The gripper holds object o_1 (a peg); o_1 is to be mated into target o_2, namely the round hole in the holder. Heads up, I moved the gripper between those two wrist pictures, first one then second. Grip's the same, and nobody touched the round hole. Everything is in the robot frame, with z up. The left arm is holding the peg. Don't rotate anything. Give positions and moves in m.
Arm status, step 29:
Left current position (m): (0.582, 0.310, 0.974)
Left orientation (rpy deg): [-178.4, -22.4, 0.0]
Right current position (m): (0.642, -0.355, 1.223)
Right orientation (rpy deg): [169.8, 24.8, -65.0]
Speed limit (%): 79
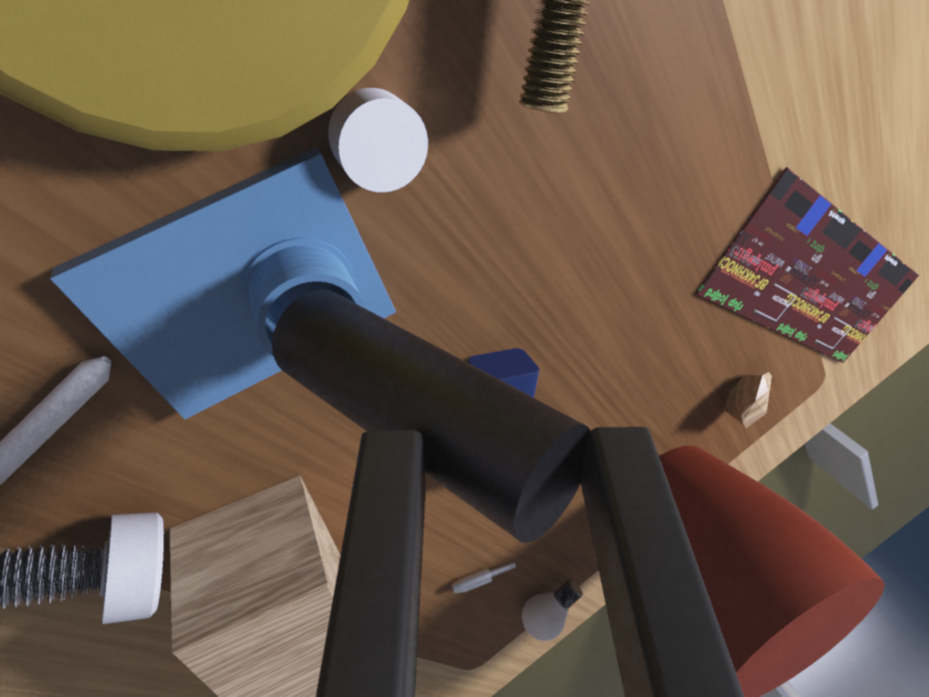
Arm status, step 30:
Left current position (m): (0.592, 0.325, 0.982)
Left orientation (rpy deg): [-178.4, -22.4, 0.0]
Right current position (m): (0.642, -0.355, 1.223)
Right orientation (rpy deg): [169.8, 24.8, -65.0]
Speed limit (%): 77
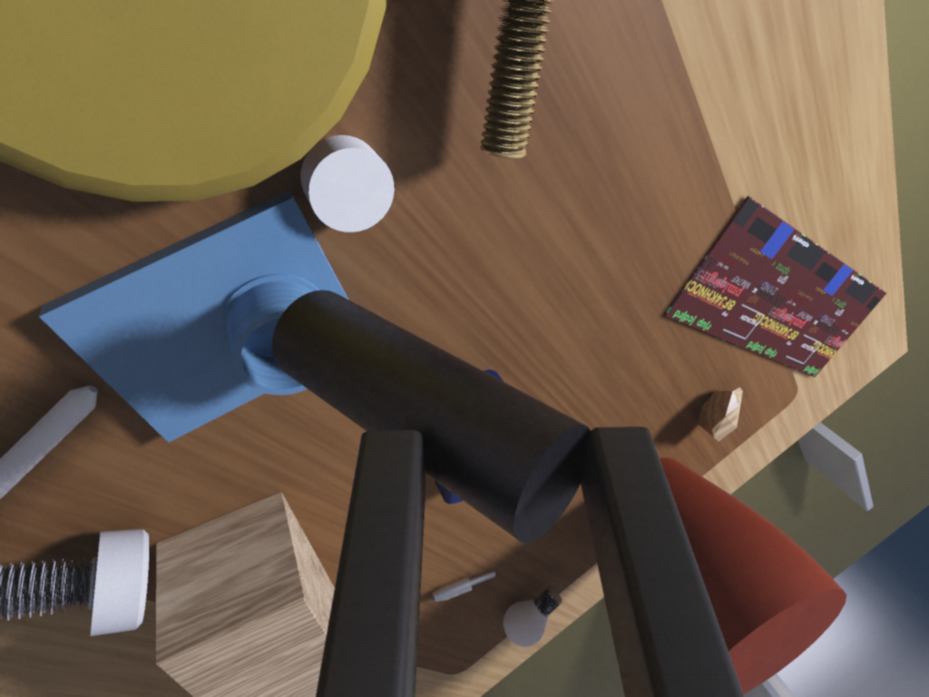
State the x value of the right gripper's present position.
0.642
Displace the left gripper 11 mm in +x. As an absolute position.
(0.603, 0.325, 0.982)
